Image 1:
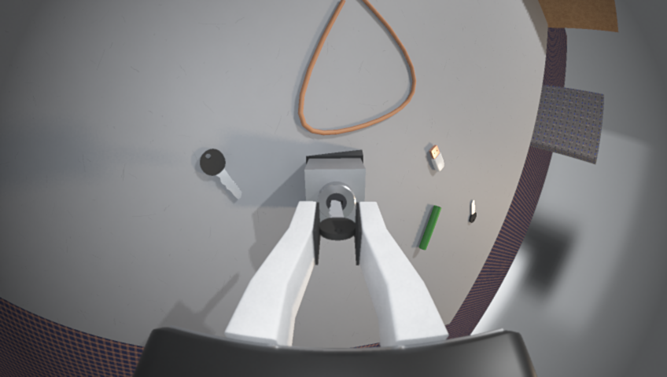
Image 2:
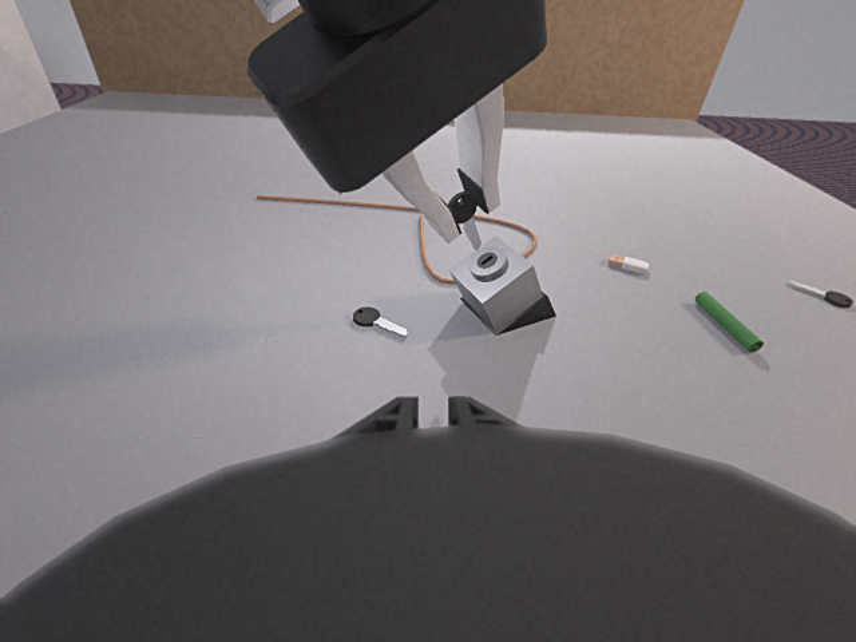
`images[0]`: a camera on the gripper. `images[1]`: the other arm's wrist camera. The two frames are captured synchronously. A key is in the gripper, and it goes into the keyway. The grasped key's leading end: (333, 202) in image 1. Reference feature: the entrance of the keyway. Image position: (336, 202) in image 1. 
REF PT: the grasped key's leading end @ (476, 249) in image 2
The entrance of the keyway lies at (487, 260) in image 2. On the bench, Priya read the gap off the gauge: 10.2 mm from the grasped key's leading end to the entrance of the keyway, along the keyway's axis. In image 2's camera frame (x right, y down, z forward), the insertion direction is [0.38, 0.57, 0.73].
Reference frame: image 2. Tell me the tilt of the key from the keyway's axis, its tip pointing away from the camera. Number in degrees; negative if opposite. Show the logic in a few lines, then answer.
If it were straight, the key would be seen about 48° from end-on
It's seen about 49° from end-on
Its back end leans 49 - 48 = 1° away from the camera, so its tip points towards the camera
Answer: -1
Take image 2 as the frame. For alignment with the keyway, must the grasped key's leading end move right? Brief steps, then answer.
Tip at (476, 249), keyway at (487, 260)
Gap along the axis ≈ 10.2 mm
Pushed straight in, it lands at (481, 259)
Its miss has a component of 5.0 px left
Scale that way ≈ 1.47 px/mm
Offset = 5.0 / 1.47 = 3.4 mm
Answer: yes
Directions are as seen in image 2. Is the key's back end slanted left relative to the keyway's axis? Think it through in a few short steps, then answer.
Tip at (476, 249)
30 mm back along its center line: (464, 214)
If it were straight, that would be at (462, 216)
The difference has a component of 2.7 px right
At about 1.61 px/mm, that's 2.7 / 1.61 = 1.7 mm
Its back end leans asin(1.7 / 30) = 3° that way, so its tip points left
Answer: no
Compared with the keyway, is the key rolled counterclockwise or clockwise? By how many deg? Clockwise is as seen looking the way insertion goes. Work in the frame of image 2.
clockwise, 1°
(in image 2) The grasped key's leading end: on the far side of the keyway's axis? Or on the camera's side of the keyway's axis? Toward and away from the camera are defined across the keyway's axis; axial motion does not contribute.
far side
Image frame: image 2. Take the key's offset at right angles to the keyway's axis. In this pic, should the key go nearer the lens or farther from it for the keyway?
Nearer
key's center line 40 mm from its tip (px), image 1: (338, 232)
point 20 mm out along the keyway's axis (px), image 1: (336, 214)
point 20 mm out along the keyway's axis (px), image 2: (478, 240)
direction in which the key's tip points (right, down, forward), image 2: [0.33, 0.60, 0.73]
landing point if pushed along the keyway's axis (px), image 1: (333, 196)
